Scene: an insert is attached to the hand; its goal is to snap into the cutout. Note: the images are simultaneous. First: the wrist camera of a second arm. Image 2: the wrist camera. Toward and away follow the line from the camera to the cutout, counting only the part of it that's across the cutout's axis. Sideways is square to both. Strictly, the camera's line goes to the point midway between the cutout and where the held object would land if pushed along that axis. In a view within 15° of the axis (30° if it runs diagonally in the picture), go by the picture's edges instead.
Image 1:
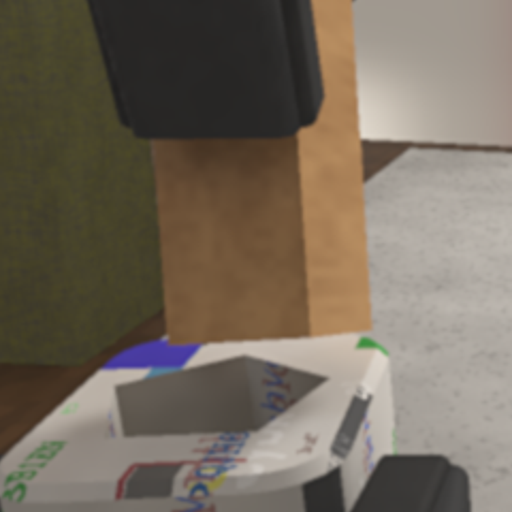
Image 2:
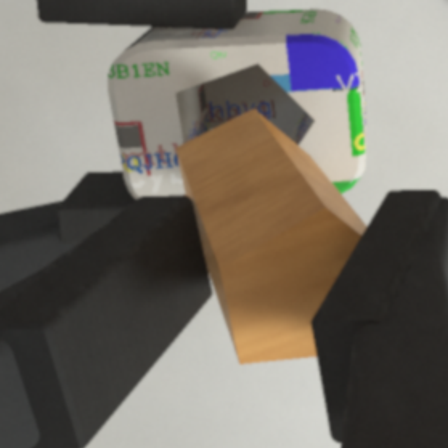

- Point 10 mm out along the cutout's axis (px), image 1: (200, 313)
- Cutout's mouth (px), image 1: (212, 395)

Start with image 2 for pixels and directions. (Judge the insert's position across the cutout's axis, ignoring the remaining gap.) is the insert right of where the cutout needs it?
yes

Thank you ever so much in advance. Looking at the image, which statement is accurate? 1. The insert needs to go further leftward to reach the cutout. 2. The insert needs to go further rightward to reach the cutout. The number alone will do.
1
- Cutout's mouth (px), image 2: (243, 126)

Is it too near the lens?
No

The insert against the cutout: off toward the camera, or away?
away

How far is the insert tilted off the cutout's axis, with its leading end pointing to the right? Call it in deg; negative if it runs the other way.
-15

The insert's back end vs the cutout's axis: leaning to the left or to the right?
Right
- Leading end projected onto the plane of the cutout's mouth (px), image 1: (270, 392)
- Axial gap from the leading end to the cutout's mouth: 7 mm
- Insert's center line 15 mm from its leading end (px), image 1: (254, 206)
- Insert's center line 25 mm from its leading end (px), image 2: (269, 220)

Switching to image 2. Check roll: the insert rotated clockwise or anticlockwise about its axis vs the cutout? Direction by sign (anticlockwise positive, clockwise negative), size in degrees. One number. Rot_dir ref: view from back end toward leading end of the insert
+2

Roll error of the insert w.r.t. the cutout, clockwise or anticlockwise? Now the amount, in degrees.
Anticlockwise, 2°
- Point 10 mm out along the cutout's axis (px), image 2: (234, 145)
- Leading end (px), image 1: (263, 337)
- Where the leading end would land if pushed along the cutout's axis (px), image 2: (247, 157)
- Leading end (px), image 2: (242, 170)

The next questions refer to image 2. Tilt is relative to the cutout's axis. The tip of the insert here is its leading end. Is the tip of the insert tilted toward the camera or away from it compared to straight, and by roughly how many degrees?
Away from the camera, 9°

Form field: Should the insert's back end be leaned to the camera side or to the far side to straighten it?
The back end should be leaned 9° to the far side.

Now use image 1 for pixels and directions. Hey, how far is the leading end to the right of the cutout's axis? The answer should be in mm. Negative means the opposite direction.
+6

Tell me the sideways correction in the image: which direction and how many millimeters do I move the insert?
Left, 6 mm

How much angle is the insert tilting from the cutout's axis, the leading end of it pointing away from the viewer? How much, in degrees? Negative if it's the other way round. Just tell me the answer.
-17

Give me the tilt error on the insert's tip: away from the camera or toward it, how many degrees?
Toward the camera, 17°
